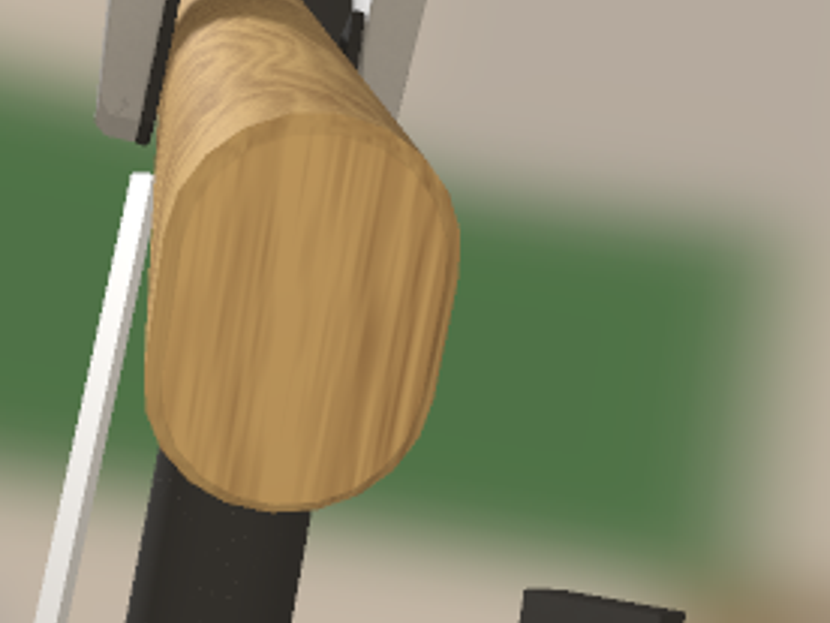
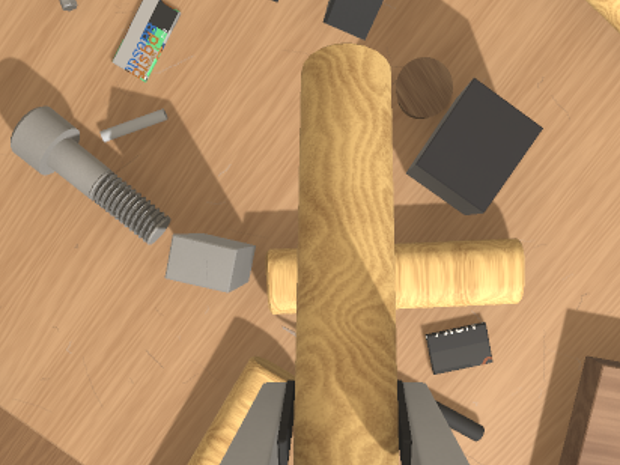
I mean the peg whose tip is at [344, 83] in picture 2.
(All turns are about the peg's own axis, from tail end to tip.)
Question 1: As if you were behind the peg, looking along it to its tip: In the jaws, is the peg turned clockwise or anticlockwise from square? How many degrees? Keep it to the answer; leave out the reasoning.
clockwise, 5 deg
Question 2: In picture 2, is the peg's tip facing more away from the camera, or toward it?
away
